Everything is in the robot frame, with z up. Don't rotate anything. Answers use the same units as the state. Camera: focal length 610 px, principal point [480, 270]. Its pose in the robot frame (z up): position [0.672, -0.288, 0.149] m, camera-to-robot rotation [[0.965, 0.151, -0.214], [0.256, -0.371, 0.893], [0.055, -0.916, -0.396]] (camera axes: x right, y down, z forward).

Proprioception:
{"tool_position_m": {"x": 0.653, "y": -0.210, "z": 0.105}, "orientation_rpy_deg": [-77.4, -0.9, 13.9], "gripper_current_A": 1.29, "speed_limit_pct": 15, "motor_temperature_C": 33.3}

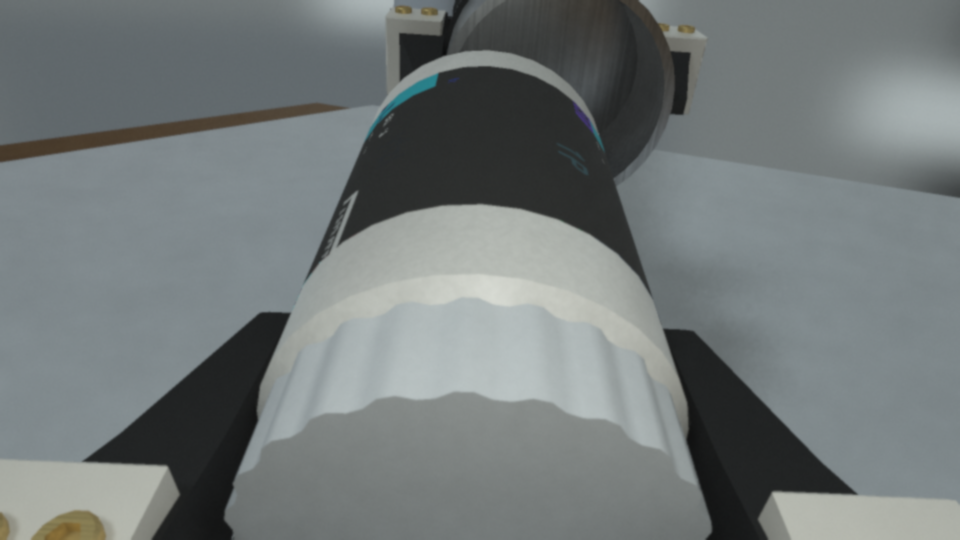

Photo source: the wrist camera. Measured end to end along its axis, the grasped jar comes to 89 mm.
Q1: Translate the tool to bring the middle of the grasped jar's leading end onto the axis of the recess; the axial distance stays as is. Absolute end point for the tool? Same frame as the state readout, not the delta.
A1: {"x": 0.670, "y": -0.207, "z": 0.113}
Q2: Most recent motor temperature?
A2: 33.3 C
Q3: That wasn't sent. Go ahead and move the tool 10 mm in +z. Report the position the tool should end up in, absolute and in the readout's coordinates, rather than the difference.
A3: {"x": 0.653, "y": -0.210, "z": 0.115}
